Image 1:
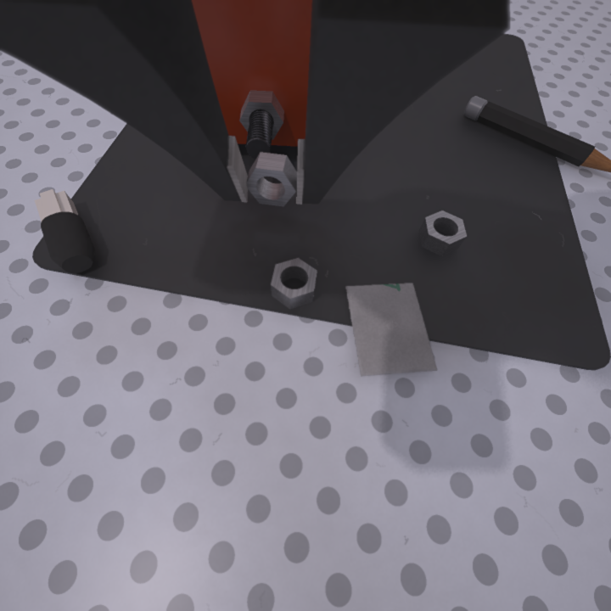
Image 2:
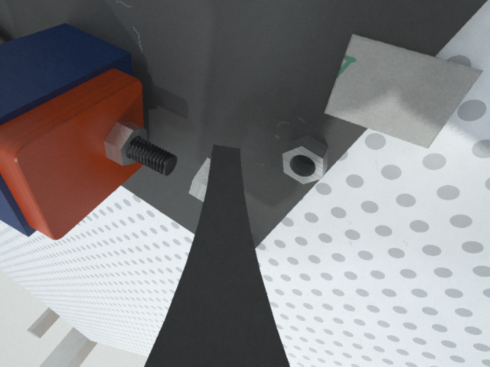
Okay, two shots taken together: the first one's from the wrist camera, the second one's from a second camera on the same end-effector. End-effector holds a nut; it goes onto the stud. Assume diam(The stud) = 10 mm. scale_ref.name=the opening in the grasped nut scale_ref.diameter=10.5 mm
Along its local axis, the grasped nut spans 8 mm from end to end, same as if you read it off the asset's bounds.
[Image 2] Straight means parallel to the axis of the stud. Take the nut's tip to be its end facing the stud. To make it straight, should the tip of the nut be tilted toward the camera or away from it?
The tip should be tilted 5° away from the camera.
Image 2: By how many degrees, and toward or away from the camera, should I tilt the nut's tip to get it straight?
5 degrees, away from the camera.
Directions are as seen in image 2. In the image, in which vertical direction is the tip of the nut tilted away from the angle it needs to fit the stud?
Up
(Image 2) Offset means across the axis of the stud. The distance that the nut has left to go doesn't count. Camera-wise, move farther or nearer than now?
Farther
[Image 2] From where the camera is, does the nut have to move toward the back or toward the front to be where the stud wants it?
back
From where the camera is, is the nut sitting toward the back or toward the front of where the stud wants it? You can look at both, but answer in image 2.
front
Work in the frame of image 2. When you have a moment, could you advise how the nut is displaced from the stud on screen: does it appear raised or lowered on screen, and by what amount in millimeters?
Raised, 3 mm
